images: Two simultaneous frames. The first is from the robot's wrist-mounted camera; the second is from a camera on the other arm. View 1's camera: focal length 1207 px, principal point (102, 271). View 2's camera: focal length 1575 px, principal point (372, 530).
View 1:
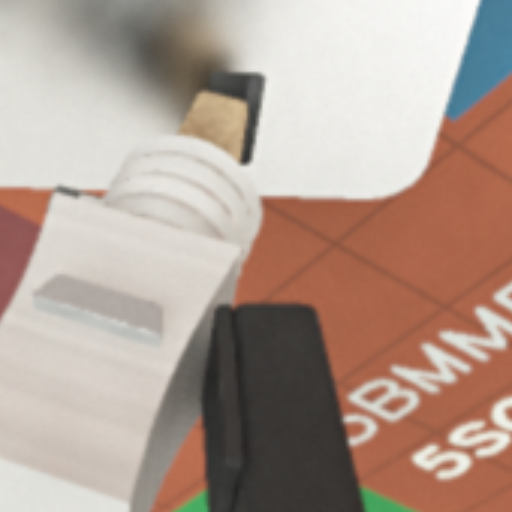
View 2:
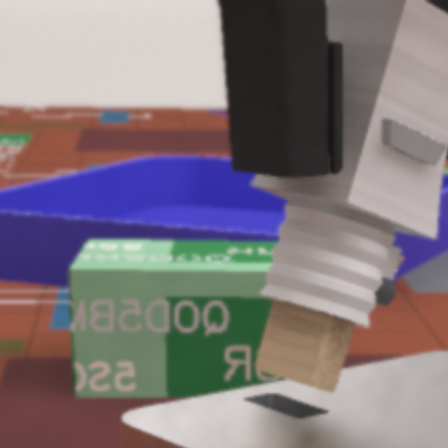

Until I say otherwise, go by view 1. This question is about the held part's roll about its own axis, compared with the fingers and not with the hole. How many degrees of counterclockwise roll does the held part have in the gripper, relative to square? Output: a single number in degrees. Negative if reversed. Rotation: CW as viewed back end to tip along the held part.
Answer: 0
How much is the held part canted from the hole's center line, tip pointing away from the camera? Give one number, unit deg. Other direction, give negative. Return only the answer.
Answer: 4
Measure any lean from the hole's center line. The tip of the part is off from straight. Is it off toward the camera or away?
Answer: away
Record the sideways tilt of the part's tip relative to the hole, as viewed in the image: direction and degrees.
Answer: Right, 21°
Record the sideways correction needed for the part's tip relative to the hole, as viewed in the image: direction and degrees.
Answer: Left, 21°
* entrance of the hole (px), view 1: (231, 120)
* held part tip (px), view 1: (218, 140)
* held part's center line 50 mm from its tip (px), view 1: (74, 426)
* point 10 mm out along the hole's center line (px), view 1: (237, 170)
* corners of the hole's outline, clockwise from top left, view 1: (211, 70), (267, 72), (251, 166), (198, 164)
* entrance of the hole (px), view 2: (285, 405)
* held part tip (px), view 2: (293, 381)
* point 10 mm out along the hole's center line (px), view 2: (286, 348)
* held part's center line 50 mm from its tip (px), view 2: (376, 96)
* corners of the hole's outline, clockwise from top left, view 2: (240, 398), (273, 392), (332, 412), (298, 419)
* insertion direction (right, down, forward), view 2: [-0.02, 0.94, 0.34]
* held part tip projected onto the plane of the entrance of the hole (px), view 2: (293, 403)
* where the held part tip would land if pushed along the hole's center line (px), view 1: (217, 121)
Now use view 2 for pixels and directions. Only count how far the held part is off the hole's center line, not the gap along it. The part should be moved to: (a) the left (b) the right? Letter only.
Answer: a
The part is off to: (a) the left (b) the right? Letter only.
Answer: b
